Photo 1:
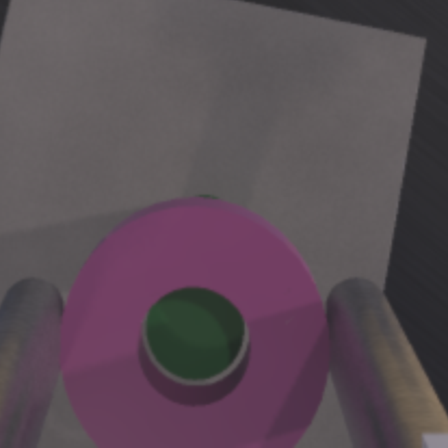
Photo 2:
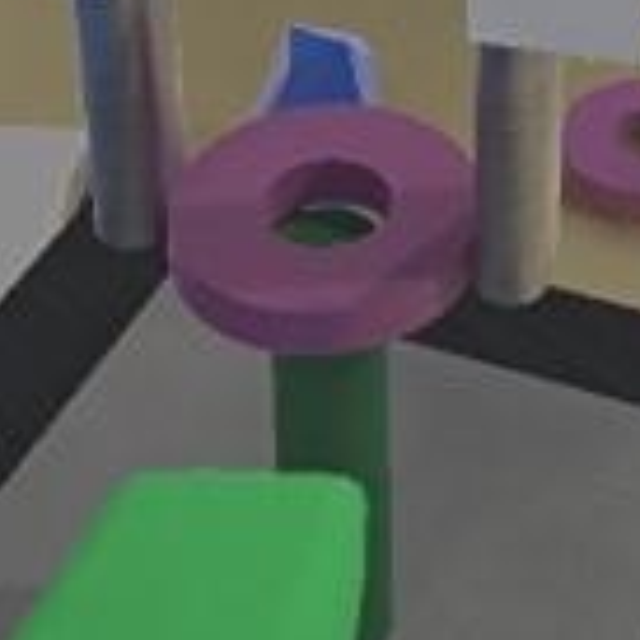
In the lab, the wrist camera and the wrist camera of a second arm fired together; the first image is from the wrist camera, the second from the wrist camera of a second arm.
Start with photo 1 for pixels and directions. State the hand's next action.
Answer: It's lined up and straight, so slide it straight on.

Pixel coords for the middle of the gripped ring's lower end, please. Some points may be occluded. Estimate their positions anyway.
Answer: [195, 328]

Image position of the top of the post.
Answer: [195, 328]

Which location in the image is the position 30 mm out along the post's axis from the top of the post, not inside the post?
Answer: [184, 431]

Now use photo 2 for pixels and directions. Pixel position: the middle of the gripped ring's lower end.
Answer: [327, 245]

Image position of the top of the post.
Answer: [326, 247]

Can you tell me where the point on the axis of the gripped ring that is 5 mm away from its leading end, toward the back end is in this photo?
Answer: [326, 211]

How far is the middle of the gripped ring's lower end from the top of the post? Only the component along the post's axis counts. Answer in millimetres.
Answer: 0.3 mm

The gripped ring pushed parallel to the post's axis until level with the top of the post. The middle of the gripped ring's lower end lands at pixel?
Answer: [327, 247]

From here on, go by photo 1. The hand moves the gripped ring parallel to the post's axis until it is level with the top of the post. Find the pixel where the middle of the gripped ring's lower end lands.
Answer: [195, 328]
